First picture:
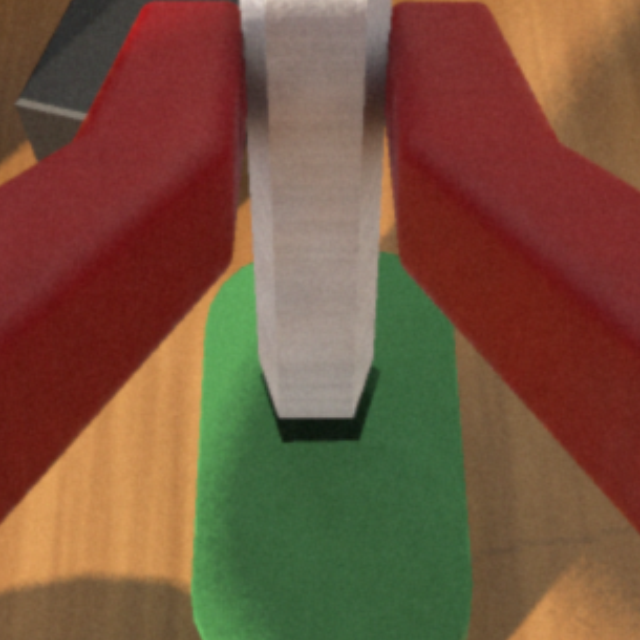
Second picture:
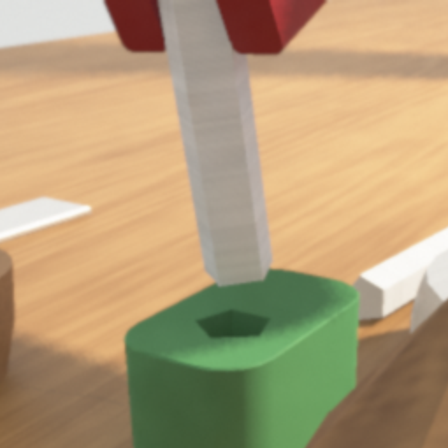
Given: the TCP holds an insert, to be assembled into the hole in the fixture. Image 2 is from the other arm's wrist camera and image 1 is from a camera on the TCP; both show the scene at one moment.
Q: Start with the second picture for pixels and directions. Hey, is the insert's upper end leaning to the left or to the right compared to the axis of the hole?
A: left
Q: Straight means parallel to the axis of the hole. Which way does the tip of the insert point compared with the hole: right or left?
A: Right
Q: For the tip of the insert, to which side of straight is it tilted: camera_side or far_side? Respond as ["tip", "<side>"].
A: ["tip", "far_side"]
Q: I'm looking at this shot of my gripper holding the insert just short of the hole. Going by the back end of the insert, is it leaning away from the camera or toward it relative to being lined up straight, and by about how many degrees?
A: Toward the camera, 5°
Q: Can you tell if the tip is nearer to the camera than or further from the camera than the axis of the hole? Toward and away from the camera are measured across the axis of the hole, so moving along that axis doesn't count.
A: further
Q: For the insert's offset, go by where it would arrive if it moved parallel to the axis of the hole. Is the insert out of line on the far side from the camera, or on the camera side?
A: On the far side from the camera, 1.6 mm.
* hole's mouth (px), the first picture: (320, 391)
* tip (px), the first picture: (315, 374)
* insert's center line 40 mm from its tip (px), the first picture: (315, 67)
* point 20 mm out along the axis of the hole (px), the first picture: (309, 295)
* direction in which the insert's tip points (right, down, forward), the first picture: [0.00, 0.73, 0.69]
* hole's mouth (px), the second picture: (233, 324)
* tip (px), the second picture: (239, 270)
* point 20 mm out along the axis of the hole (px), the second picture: (230, 197)
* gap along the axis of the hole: 8.2 mm
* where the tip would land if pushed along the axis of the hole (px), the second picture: (240, 320)
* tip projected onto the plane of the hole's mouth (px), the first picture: (320, 410)
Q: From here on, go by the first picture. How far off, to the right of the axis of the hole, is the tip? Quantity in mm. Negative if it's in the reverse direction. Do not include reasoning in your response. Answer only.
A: -0.2
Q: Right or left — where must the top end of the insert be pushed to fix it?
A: It must be pushed to the left.
